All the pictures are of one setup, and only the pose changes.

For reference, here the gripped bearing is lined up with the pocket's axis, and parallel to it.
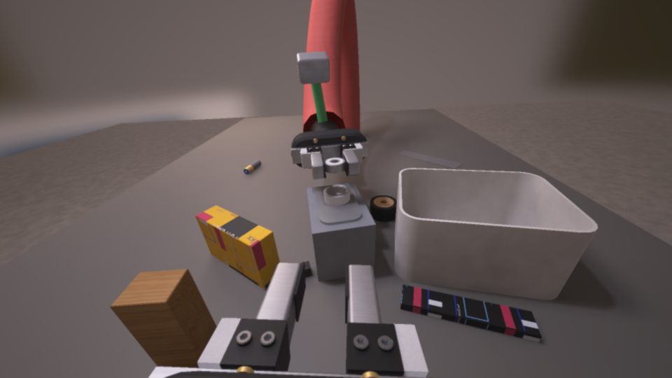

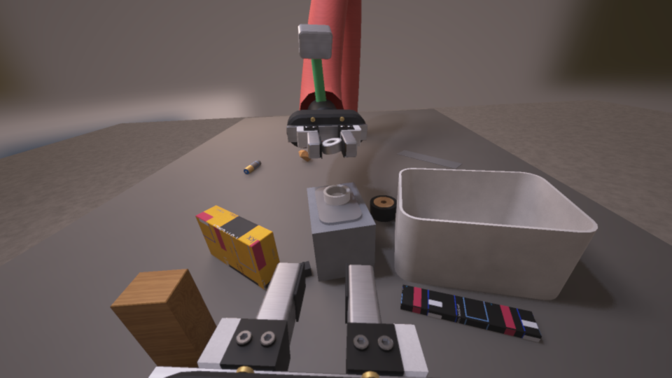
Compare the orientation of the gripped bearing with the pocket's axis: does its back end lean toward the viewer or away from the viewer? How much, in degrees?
Toward, 0.9°

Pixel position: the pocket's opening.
(336,190)

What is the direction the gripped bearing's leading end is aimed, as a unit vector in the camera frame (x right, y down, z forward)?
[0.20, 0.85, 0.49]

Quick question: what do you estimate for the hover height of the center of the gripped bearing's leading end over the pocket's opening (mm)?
47 mm

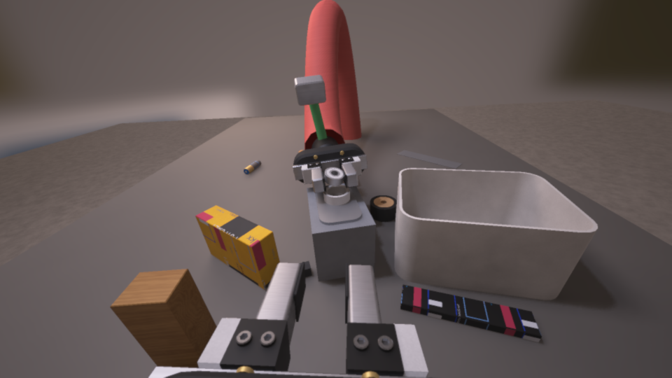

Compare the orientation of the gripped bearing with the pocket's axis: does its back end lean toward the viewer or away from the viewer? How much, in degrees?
Toward, 12.8°

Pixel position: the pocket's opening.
(336,190)

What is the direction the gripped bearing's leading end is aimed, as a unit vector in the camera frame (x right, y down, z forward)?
[-0.17, 0.74, 0.65]

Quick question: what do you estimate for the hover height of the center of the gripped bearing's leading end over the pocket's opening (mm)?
12 mm

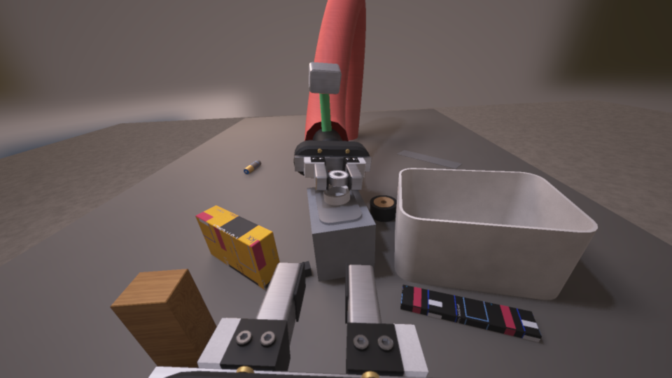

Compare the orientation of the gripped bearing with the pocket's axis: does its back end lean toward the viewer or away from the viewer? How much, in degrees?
Away, 0.5°

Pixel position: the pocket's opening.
(336,190)

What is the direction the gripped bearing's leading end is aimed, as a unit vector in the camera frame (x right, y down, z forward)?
[-0.06, 0.88, 0.47]

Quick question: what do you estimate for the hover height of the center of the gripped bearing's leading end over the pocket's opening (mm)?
13 mm

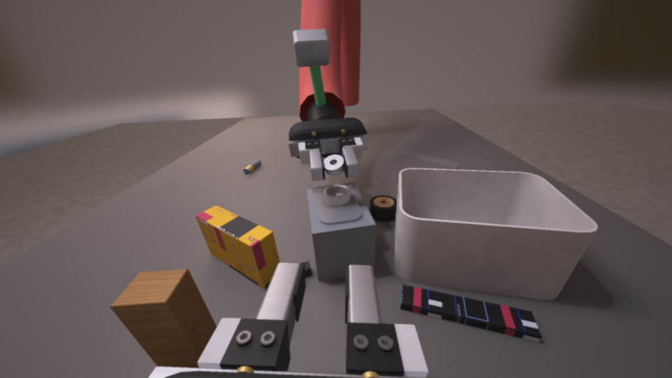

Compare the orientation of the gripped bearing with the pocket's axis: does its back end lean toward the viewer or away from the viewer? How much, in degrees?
Toward, 23.0°

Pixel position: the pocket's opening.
(336,190)

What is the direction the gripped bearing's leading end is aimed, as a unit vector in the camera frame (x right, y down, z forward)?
[0.20, 0.60, 0.78]

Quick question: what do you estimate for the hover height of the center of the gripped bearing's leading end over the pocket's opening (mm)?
28 mm

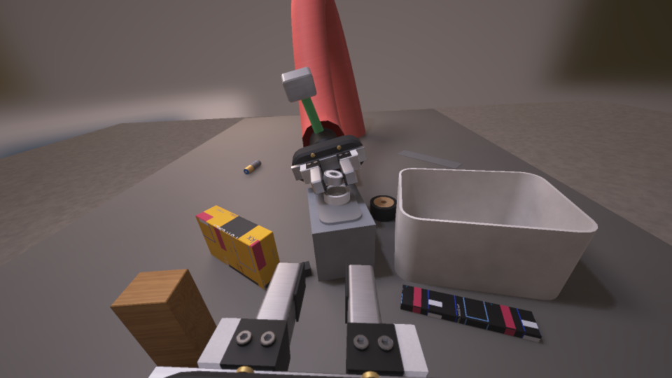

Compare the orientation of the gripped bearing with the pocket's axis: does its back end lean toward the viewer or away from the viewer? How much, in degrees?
Away, 1.5°

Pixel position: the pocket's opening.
(336,190)

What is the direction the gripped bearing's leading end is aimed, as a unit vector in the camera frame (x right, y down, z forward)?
[-0.16, 0.88, 0.45]

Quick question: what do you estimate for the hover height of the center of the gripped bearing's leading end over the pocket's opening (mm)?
11 mm

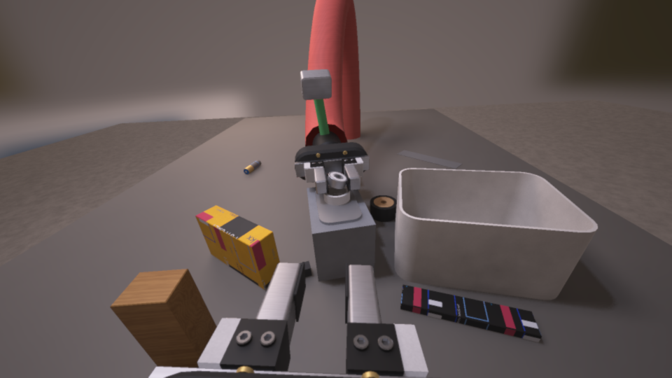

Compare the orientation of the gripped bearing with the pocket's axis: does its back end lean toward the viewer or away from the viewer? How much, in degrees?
Toward, 2.7°

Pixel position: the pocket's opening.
(336,190)

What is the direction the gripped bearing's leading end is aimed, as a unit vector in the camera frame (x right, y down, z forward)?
[-0.28, 0.82, 0.50]

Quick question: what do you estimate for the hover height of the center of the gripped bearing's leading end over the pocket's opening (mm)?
7 mm

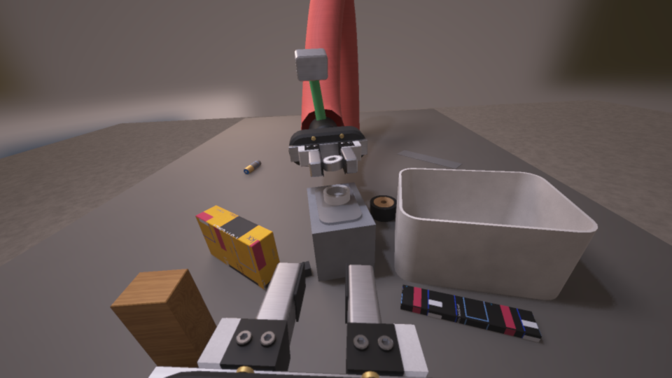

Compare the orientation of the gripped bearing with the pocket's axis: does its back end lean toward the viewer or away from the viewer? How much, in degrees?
Away, 0.9°

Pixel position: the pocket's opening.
(336,190)

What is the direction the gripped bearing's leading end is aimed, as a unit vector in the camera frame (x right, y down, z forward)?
[0.15, 0.87, 0.47]

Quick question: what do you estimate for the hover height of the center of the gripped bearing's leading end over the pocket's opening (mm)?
29 mm
